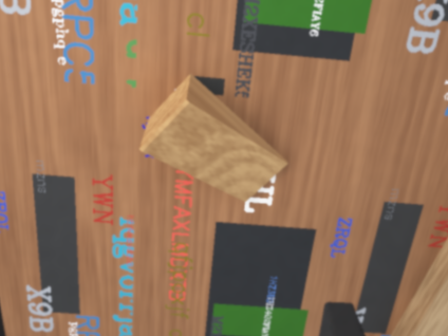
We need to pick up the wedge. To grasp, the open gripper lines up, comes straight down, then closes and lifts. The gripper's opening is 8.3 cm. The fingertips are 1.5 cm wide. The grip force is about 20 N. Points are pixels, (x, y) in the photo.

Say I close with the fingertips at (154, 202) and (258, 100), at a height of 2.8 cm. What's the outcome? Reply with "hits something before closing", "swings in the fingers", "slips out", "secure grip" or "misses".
secure grip
